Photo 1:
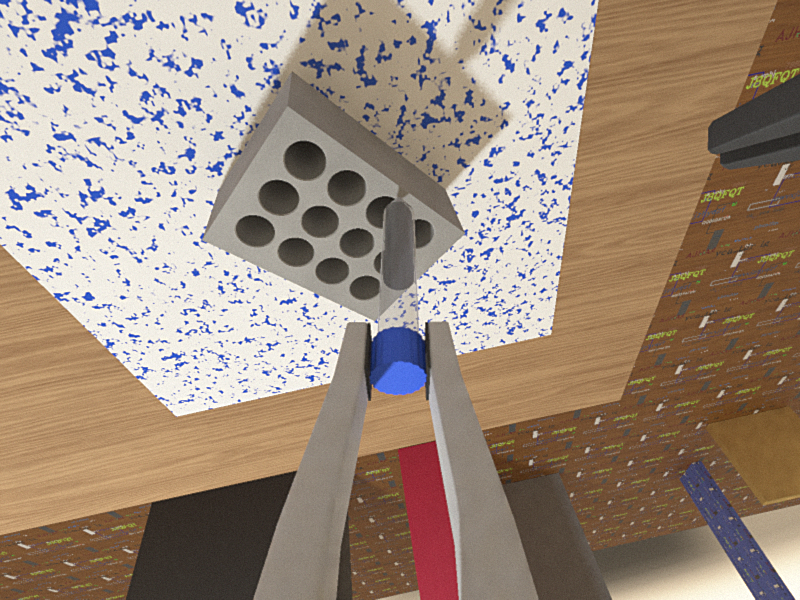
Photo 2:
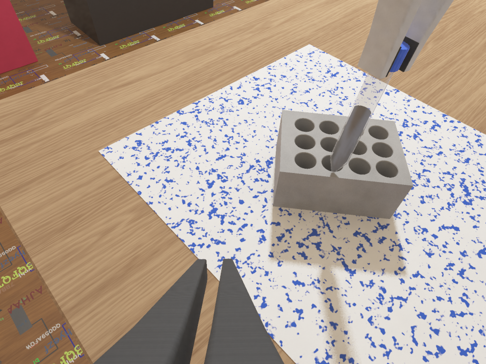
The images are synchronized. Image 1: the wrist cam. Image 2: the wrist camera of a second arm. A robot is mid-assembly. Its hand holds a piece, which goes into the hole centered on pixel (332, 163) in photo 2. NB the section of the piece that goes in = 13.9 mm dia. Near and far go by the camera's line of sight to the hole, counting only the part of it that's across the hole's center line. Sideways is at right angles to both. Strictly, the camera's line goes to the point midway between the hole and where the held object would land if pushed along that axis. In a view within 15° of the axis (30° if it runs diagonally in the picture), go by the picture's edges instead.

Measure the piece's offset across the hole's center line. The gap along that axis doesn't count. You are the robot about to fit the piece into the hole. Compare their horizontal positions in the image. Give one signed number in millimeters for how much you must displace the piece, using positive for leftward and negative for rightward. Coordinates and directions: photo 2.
+2.7 mm

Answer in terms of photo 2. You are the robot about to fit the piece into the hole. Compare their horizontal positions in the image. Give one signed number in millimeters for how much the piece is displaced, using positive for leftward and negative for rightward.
-2.7 mm

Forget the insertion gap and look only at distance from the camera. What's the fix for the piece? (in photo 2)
Move it away from the camera.

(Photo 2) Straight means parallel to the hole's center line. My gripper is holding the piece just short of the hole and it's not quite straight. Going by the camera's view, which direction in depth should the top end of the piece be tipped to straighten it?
Toward the camera

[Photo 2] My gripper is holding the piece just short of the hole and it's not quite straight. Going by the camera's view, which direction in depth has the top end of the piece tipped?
Away from the camera

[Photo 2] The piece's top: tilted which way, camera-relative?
Away from the camera.

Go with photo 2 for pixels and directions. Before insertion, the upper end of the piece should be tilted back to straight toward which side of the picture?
Left
